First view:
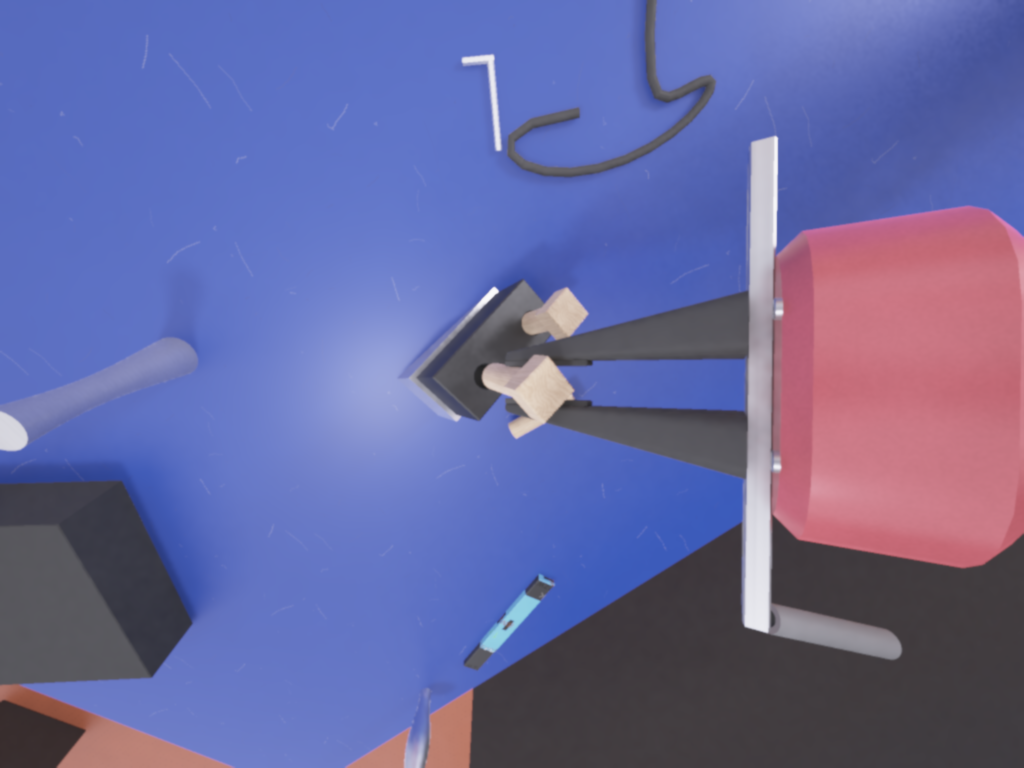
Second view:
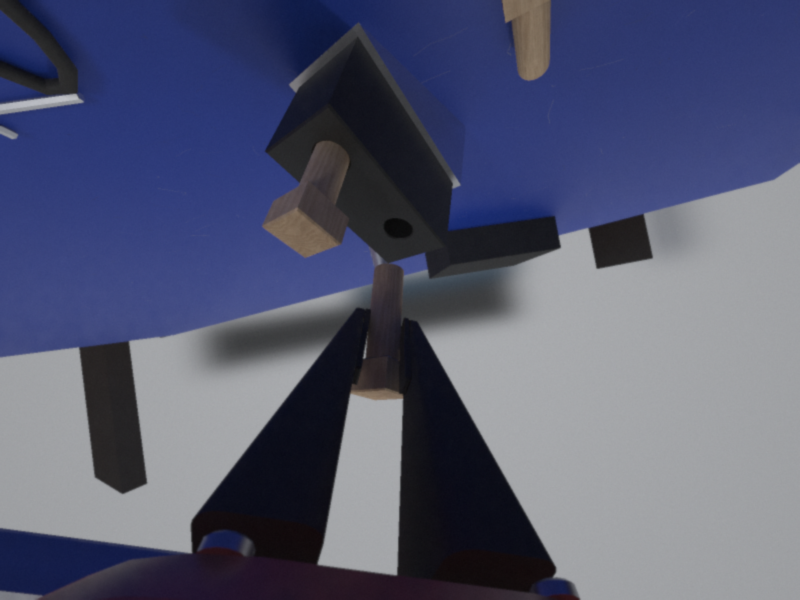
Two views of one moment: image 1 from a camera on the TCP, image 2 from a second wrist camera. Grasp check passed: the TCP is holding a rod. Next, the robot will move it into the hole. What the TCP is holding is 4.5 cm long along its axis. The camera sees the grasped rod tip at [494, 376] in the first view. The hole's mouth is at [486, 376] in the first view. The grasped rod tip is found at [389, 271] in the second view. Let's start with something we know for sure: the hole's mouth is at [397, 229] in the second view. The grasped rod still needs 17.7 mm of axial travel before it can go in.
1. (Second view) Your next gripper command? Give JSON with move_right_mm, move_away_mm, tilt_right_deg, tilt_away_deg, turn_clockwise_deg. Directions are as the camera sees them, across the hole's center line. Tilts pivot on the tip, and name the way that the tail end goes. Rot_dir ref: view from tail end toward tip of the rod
{"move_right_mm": 0.0, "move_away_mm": -3.1, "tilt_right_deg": -6, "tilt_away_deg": -2, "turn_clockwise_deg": 0}
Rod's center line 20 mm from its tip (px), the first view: [514, 381]
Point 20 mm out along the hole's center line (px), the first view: [503, 376]
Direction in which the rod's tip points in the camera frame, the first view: [-0.40, -0.12, 0.91]
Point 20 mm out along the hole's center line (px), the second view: [389, 272]
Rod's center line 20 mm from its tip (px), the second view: [385, 321]
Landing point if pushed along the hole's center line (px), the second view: [396, 234]
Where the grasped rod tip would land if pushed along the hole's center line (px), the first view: [480, 376]
